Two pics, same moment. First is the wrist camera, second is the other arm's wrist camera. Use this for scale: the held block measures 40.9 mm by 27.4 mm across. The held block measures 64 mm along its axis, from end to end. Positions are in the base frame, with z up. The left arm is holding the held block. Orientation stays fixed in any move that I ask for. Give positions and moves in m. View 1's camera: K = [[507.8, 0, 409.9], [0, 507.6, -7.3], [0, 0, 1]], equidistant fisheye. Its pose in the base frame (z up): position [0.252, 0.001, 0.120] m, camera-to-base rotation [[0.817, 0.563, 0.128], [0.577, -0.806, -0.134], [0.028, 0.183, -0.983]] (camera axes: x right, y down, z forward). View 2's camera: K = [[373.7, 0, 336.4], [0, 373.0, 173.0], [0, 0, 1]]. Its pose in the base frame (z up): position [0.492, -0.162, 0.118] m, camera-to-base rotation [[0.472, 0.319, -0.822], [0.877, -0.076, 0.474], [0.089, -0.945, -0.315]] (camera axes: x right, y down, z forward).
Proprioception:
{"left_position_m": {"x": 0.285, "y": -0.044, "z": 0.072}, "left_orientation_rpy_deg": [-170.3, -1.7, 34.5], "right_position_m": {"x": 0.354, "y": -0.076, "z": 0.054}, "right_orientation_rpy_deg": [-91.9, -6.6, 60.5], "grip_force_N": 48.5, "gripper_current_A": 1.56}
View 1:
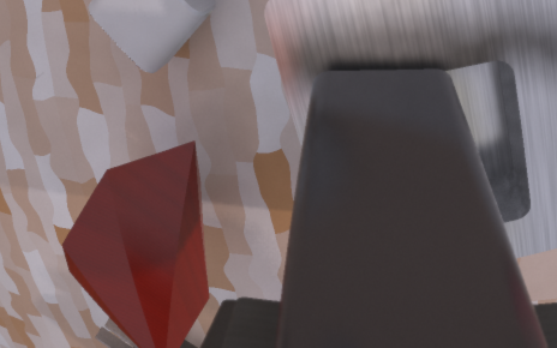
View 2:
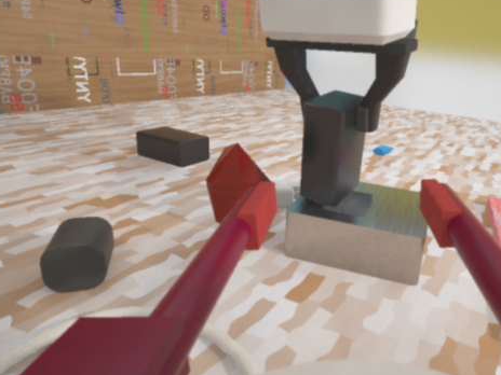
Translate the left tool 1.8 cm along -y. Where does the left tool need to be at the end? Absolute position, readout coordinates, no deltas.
{"x": 0.285, "y": -0.062, "z": 0.072}
